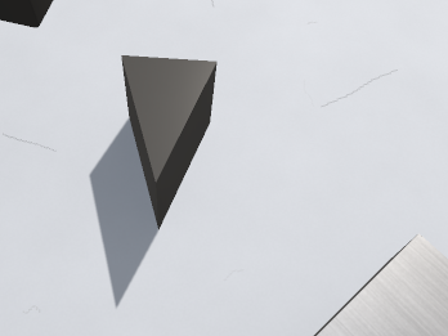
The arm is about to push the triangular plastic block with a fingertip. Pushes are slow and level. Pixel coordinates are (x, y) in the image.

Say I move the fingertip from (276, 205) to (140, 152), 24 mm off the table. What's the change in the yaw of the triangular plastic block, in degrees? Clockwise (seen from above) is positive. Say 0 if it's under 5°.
56
